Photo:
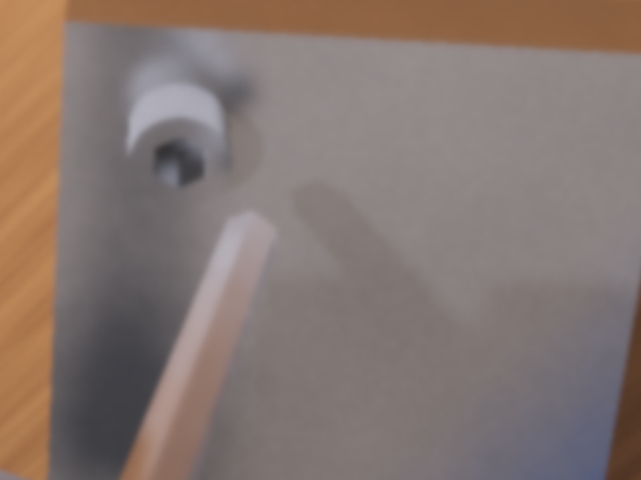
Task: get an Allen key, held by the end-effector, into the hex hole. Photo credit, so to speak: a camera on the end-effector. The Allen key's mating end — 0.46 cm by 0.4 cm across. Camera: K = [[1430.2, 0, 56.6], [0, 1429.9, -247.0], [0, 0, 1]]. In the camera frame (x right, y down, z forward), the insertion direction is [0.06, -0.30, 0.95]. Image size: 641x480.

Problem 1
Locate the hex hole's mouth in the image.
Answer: (180, 162)
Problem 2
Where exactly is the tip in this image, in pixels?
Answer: (252, 233)
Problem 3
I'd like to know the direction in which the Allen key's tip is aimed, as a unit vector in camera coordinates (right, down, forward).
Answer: [0.34, -0.27, 0.90]
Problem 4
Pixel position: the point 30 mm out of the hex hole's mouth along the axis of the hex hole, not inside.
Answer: (190, 423)
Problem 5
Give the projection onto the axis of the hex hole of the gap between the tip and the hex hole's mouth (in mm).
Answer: 5
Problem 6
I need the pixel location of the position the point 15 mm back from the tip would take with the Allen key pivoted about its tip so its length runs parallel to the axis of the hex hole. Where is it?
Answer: (267, 361)
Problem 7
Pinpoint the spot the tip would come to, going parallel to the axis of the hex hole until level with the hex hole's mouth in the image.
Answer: (248, 194)
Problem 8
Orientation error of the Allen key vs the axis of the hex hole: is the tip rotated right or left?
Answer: right
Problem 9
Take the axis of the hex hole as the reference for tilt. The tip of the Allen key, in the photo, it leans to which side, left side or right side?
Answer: right
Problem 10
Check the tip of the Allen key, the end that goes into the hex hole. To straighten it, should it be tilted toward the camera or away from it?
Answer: Toward the camera
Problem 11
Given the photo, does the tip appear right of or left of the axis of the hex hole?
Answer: right
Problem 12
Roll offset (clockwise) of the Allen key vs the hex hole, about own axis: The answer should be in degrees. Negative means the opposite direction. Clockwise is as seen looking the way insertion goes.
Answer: -1.7
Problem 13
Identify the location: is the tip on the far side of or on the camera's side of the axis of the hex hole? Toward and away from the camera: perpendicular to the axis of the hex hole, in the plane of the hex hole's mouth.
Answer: far side
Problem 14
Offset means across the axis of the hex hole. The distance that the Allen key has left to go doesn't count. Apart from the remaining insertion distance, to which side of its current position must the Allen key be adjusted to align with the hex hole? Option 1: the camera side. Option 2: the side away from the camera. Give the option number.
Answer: 1
